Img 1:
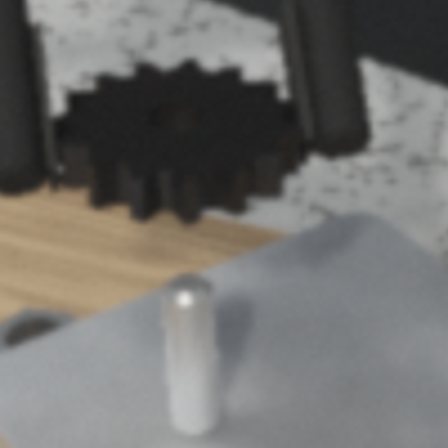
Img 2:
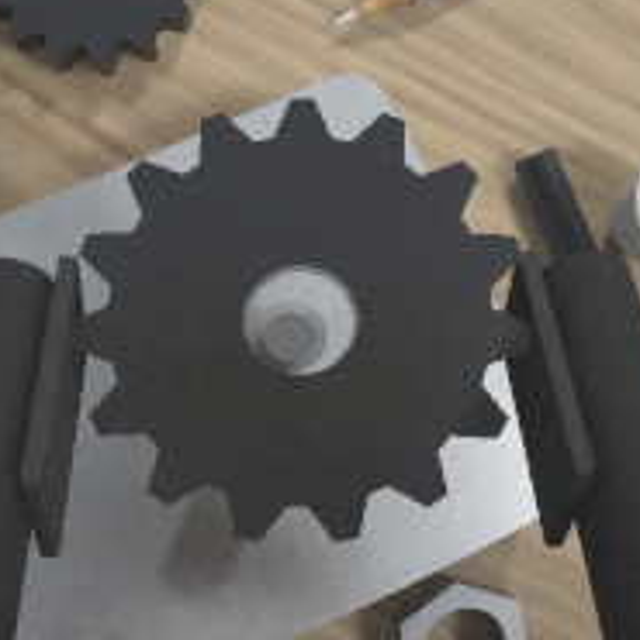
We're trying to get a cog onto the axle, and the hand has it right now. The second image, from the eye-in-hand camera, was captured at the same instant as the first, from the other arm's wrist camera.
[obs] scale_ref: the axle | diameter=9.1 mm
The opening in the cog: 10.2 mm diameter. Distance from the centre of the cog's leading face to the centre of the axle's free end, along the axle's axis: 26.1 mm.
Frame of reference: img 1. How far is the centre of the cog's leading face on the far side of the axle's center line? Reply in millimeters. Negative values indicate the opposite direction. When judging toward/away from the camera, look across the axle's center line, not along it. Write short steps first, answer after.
Leading end at (178, 159), axle at (186, 282)
Gap along the axis ≈ 26.1 mm
Pushed straight on, it lands at (187, 283)
Its miss has a component of 1.3 px nearer to the camera
Scale that way ≈ 3.26 px/mm
Offset = 1.3 / 3.26 = 0.4 mm
Final answer: -0.4

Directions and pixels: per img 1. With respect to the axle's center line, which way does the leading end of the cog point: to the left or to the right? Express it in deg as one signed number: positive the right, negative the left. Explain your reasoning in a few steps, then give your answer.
Leading end at (178, 159)
10 mm back along its center line: (177, 107)
If it were straight, that would be at (174, 108)
The difference has a component of 2.6 px to the right
At about 5.99 px/mm, that's 2.6 / 5.99 = 0.4 mm
Its rear end leans asin(0.4 / 10) = 2° that way, so its leading end points to the left
Final answer: -2
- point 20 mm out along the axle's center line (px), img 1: (179, 188)
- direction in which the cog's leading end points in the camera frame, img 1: [0.01, 0.82, 0.58]
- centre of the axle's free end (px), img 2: (290, 336)
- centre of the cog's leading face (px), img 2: (300, 323)
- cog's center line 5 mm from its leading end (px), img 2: (300, 321)
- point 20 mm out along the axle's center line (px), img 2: (297, 329)
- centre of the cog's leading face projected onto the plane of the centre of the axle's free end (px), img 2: (289, 333)
